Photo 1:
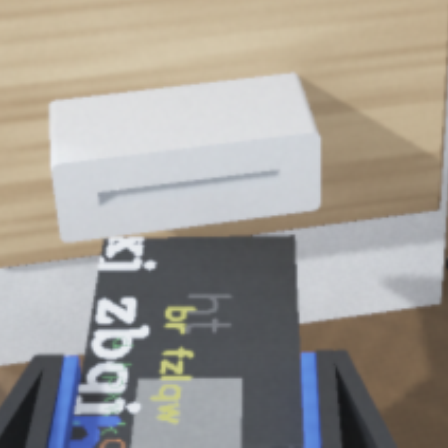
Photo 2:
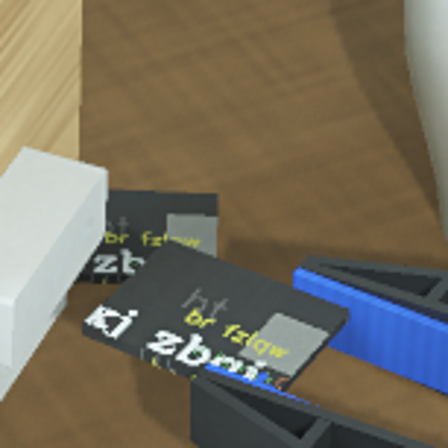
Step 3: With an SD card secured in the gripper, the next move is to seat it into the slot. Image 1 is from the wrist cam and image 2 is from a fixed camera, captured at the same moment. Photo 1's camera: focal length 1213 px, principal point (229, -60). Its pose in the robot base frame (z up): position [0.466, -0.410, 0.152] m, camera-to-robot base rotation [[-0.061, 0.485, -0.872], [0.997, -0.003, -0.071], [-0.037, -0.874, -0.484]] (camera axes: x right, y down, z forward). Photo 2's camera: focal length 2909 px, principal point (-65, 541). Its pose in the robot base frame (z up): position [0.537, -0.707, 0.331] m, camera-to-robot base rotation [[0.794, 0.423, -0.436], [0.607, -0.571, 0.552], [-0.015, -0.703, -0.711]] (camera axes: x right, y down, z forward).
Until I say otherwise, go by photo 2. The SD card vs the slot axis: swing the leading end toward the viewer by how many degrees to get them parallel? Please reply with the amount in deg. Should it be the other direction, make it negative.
8.3
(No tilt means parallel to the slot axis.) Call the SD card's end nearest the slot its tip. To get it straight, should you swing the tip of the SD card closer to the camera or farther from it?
closer
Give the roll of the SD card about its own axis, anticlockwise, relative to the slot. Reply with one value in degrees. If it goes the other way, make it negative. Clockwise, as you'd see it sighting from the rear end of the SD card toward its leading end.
0.0
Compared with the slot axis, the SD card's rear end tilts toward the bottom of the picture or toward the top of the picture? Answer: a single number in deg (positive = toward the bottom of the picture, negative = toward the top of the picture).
5.0
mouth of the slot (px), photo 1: (189, 187)
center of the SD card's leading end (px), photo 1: (199, 242)
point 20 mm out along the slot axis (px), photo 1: (209, 297)
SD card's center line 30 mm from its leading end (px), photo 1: (187, 438)
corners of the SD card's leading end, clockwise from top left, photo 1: (103, 237), (295, 233), (295, 246), (105, 250)
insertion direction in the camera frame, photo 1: [-0.15, -0.47, 0.87]
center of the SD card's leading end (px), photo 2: (124, 285)
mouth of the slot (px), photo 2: (60, 267)
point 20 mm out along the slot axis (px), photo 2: (182, 303)
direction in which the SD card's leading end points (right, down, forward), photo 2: [-0.82, -0.38, 0.43]
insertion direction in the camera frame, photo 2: [-0.90, -0.30, 0.31]
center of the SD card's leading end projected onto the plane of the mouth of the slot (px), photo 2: (60, 267)
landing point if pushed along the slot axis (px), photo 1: (189, 187)
